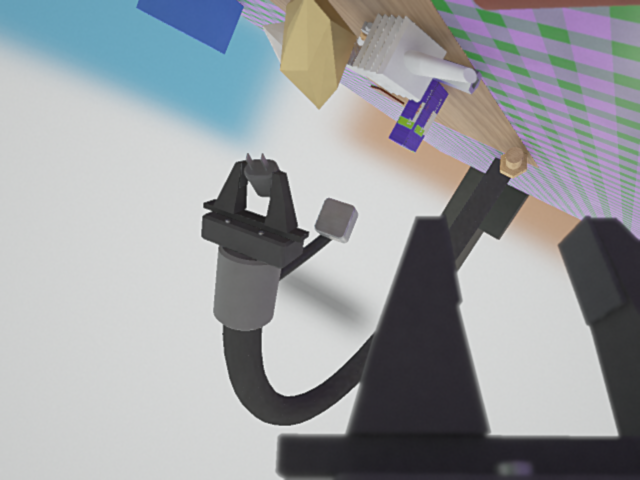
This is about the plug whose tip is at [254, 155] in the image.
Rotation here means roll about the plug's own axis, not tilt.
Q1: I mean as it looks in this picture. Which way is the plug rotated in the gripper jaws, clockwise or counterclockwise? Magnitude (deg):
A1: 16° counterclockwise

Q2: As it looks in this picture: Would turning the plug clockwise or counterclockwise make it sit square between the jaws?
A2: Clockwise

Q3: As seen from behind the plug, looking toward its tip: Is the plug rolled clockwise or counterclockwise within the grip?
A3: Clockwise
